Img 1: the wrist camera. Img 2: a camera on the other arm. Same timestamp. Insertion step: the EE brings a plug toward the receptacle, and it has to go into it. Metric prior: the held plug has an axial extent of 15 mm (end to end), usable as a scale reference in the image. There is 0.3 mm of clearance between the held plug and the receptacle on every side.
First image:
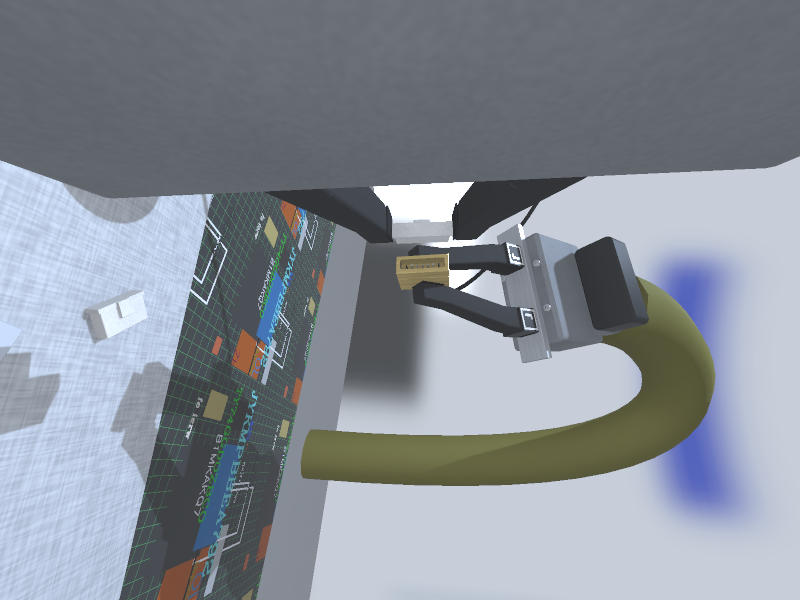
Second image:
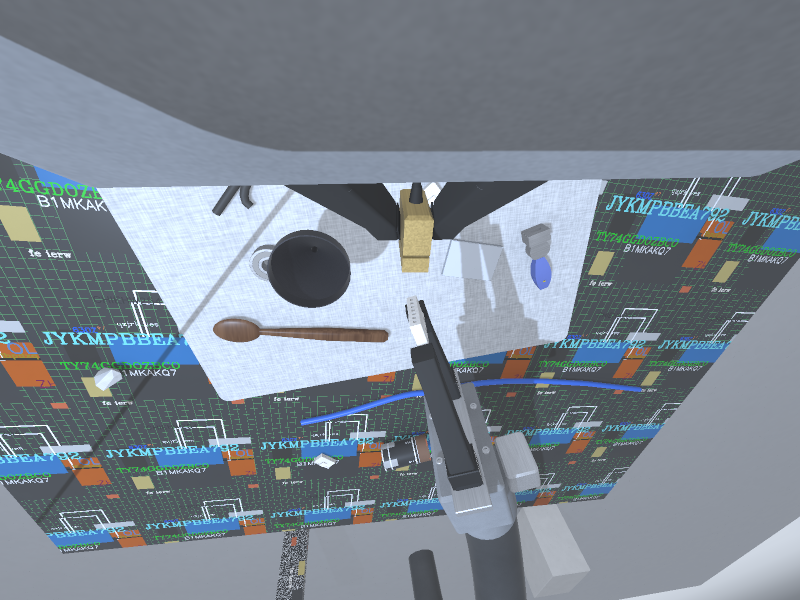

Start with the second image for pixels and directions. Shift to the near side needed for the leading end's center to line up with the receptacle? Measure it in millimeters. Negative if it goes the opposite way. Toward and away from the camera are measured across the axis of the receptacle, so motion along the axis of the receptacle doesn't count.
-1.8

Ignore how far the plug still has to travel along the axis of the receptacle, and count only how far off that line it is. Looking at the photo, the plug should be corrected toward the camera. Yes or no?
No

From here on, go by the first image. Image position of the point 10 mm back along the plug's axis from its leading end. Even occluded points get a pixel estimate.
[422, 231]

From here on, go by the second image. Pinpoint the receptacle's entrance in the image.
[411, 254]

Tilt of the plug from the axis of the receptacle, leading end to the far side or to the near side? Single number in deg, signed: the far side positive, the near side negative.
0

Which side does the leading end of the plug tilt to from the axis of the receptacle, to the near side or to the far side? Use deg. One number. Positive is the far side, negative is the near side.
0

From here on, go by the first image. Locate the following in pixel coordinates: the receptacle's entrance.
[422, 263]

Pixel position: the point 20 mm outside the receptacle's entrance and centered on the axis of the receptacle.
[419, 244]

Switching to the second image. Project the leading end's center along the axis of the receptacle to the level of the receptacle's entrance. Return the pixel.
[417, 257]

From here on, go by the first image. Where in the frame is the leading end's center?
[422, 237]

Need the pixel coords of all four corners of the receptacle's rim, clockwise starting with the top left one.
[400, 259], [444, 257], [444, 267], [400, 269]

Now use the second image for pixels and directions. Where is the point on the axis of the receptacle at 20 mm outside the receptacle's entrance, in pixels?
[409, 291]

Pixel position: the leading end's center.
[413, 310]

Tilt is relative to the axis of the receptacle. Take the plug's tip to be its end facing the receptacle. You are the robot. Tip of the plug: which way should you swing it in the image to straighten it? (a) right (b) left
a

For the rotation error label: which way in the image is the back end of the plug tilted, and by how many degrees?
Right, 20°

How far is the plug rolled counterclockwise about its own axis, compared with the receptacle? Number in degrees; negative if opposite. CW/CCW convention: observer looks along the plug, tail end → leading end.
0

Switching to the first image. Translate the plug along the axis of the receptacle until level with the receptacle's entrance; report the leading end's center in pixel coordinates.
[426, 266]

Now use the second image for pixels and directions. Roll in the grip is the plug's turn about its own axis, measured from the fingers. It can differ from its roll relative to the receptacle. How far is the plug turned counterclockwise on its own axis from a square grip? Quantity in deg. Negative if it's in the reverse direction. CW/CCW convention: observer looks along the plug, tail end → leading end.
0
